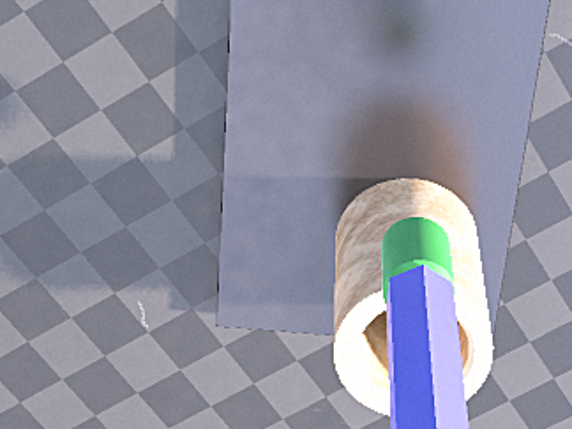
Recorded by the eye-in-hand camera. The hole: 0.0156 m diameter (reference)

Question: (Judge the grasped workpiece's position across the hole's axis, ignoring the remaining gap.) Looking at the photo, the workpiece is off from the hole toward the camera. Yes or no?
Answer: Yes

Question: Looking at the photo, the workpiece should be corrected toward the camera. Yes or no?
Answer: No

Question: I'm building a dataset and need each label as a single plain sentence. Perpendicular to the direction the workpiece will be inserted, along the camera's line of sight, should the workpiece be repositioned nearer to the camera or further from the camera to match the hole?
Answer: It should be repositioned further from the camera.

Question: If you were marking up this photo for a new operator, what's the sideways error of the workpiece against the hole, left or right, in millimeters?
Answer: Right, 1.2 mm
